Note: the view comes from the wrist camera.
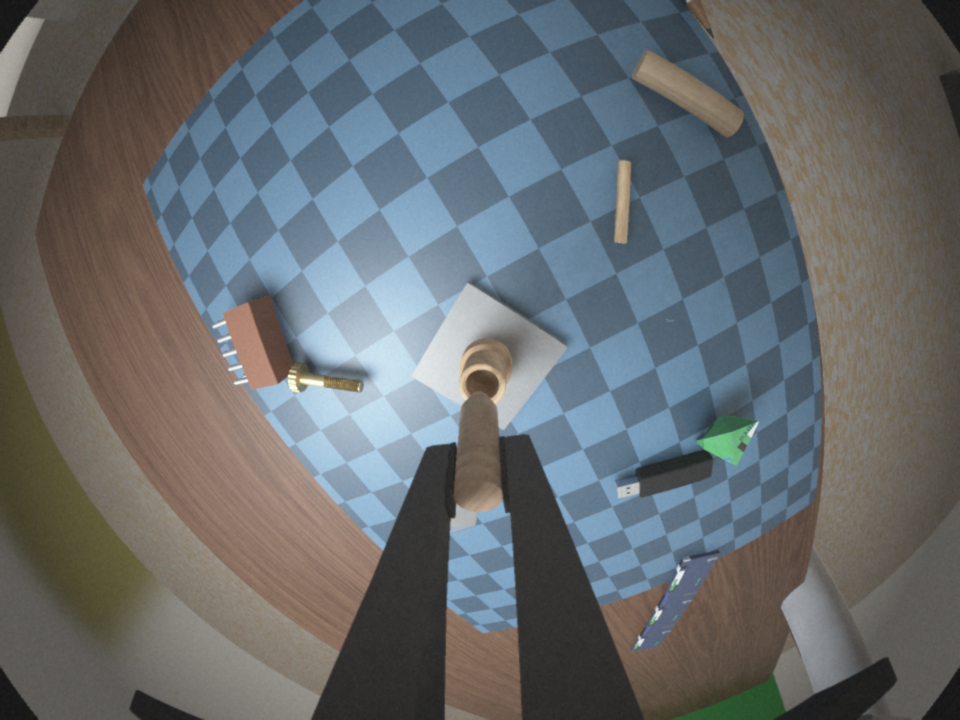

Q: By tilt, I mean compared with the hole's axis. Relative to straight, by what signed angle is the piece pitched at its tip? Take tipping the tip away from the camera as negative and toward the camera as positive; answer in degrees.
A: +5°
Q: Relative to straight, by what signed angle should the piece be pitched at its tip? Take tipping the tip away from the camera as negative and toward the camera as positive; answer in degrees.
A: -5°
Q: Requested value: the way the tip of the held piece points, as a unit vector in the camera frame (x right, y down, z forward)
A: [0.00, -0.46, 0.89]
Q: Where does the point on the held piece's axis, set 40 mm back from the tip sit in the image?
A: [478, 490]
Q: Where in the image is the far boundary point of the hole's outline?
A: [479, 401]
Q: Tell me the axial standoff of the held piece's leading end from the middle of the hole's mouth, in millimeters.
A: 10.2 mm
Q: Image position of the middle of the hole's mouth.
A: [482, 386]
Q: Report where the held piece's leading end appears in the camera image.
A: [479, 399]
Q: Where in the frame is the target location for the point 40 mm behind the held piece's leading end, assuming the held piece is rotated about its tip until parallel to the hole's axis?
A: [463, 477]
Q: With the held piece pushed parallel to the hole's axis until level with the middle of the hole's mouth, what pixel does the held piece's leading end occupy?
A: [481, 386]
